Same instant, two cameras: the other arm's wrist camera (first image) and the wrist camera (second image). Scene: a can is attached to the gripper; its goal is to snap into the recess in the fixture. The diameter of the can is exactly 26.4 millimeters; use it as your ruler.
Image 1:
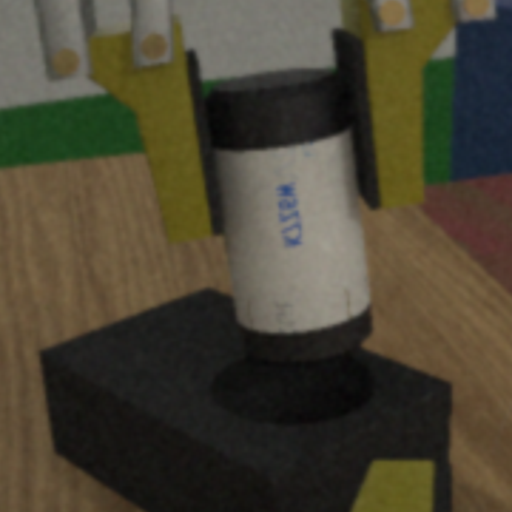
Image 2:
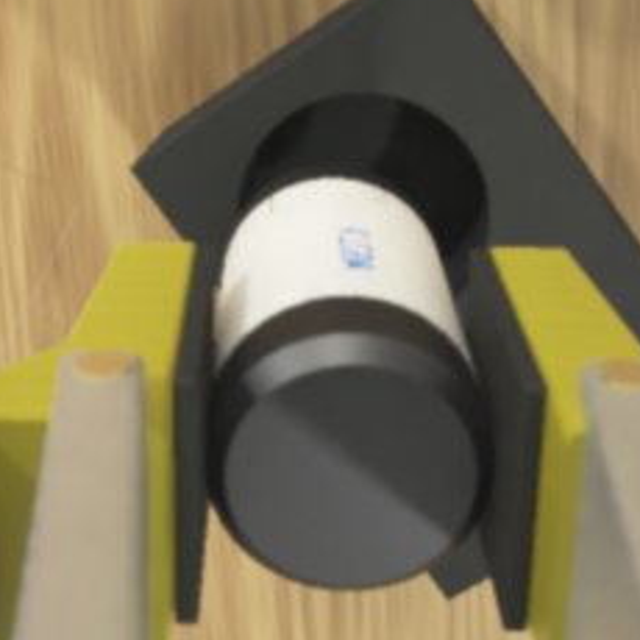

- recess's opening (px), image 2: (362, 216)
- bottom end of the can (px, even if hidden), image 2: (329, 258)
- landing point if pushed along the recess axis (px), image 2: (332, 243)

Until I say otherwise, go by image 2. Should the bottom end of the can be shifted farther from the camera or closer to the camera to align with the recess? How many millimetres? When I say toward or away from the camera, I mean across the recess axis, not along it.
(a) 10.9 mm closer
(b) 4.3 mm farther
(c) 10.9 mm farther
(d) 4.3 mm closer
d

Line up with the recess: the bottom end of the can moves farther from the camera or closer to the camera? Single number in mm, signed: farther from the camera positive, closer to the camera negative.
-4.3
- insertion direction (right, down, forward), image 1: [-0.03, 0.88, 0.47]
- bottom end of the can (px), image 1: (308, 343)
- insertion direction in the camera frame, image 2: [0.12, -0.24, 0.96]
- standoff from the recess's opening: 6.7 mm
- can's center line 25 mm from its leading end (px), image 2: (337, 342)

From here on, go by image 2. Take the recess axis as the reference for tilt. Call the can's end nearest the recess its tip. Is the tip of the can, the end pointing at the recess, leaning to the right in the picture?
No

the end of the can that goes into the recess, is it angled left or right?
left

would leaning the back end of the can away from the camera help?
no

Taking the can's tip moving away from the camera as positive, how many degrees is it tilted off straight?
-3°
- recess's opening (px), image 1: (293, 384)
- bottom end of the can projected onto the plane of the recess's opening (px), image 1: (309, 373)

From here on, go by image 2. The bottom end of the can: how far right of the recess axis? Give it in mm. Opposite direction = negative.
-3.2

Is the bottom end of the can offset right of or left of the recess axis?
left
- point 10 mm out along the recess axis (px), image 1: (291, 338)
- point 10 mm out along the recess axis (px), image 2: (359, 238)
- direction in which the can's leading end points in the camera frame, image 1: [0.09, 0.90, 0.43]

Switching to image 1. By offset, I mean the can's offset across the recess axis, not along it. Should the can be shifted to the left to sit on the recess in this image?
Yes

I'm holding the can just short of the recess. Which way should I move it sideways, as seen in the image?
Left.
